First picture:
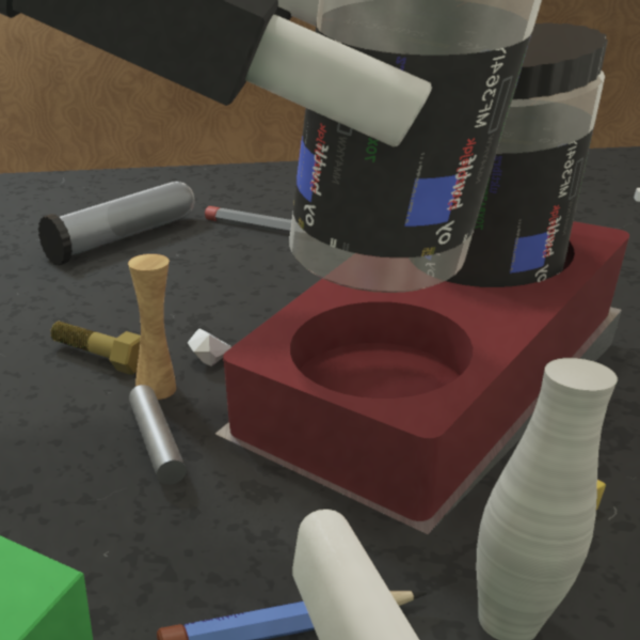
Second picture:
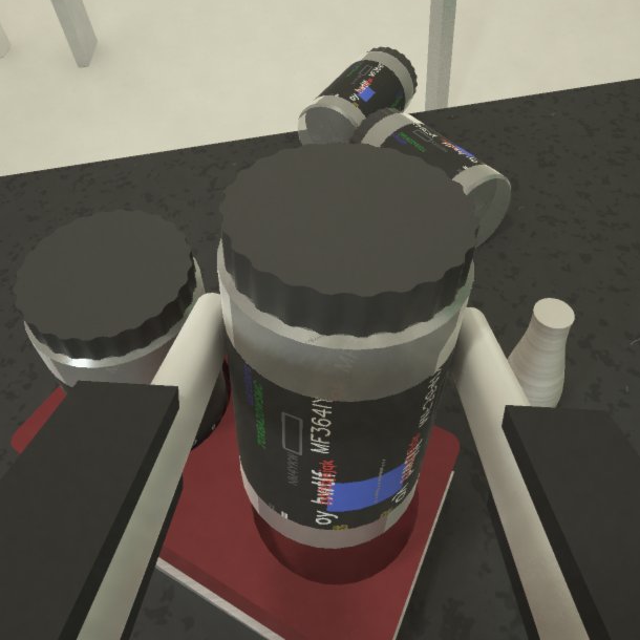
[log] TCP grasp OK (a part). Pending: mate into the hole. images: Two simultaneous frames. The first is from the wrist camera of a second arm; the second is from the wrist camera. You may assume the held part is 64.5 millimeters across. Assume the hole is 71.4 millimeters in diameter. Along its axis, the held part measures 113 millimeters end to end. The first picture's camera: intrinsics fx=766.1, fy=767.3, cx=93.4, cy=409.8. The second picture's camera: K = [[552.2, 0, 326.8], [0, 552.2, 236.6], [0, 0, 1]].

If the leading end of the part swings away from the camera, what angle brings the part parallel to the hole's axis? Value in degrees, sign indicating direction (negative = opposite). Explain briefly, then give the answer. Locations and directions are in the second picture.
Leading end at [329, 457]
50 mm back along its center line: [336, 371]
If it were straight, that would be at [334, 390]
The difference has a component of 19.4 px away from the camera
At about 2.95 px/mm, that's 19.4 / 2.95 = 6.6 mm
Its rear end leans asin(6.6 / 50) = 8° that way, so its leading end points toward the camera
=> 8
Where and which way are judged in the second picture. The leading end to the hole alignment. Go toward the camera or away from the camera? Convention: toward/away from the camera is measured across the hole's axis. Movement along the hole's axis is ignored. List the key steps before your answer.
The second picture: leading end at [329, 457], hole at [334, 488]
The first picture: leading end at [373, 250], hole at [378, 346]
Let g be the gap along the axis, d the offset away from the second picture's camera, and s the offset to the right in the second picture
s ≈ -3.0 mm
In the second picture it looks 10.1 mm out along the axis: 0.33 g + 0.94 d + 0.02 s = 10.1
In the first picture it looks 36.8 mm out along the axis: 0.83 g - 0.06 d - 0.56 s = 36.8
Solving: g = 42.0 mm, d = -3.9 mm
=> Away
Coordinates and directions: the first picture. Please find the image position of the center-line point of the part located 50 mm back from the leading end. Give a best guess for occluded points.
[400, 121]
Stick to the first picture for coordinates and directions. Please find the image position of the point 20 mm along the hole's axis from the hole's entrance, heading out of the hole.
[380, 304]
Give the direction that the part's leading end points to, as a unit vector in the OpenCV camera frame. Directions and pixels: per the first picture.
[0.05, 0.76, 0.65]
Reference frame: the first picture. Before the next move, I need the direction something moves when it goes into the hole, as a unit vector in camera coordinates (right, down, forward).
[0.17, 0.78, 0.60]
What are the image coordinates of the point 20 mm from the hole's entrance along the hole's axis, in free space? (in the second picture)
[336, 470]
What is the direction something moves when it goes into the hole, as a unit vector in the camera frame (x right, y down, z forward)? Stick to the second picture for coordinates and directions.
[-0.02, 0.69, 0.72]
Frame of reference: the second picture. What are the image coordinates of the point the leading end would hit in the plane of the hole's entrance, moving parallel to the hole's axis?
[327, 497]
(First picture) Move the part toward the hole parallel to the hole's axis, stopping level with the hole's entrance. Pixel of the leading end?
[369, 341]
